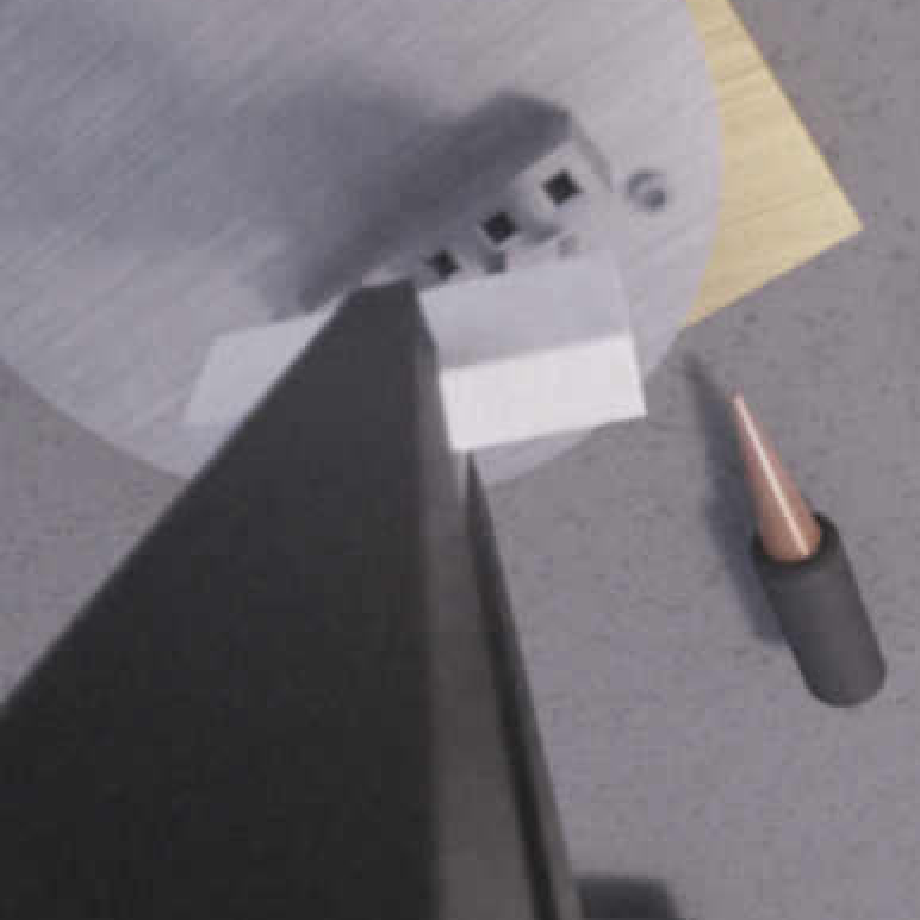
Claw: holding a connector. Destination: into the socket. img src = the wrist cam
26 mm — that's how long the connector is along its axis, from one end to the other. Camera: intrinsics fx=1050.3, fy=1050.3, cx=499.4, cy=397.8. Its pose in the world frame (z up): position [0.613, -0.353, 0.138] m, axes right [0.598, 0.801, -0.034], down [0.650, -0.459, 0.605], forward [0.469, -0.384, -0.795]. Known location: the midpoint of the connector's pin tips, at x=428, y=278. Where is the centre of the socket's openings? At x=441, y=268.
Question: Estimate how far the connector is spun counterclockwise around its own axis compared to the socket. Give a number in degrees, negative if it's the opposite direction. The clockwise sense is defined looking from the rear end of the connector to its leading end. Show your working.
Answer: Across its leading end, its midline runs from x=281, y=310 to x=581, y=244
Matched to the socket, that would run from x=312, y=355 to x=555, y=191
So it's rolled about 23° clockwise
So: -23
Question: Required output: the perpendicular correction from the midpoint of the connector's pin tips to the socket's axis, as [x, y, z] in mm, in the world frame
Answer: [0.3, 1.5, 0.0]
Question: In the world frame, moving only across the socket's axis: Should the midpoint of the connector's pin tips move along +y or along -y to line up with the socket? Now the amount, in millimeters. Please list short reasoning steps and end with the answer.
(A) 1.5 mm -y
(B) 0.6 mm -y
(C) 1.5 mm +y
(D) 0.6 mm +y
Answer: Move right ≈ 1.3 mm, along [0.73, 0.68, 0.00]
Move farther from the camera ≈ -0.9 mm, along [0.68, -0.73, 0.00]
y: 1.3 × 0.68 + -0.9 × -0.73 = 1.5 mm
So: C
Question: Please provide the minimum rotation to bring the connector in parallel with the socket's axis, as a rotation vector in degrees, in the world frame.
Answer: [3, 0, 0]
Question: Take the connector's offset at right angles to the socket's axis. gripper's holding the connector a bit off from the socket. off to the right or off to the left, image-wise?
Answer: to the left
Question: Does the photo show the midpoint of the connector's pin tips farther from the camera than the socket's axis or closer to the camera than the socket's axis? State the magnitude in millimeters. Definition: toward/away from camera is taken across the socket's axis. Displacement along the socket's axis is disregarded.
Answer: 0.9 mm farther
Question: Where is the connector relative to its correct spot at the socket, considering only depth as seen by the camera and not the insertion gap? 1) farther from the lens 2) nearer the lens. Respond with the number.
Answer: 1
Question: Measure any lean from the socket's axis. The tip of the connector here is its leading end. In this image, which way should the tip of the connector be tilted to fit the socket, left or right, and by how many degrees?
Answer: Right, 2 degrees
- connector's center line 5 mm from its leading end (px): x=425, y=301
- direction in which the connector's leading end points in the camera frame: [0.00, -0.58, 0.81]
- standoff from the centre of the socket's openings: 0.9 mm
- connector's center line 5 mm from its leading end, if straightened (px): x=424, y=302
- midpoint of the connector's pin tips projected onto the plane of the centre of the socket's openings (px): x=428, y=274
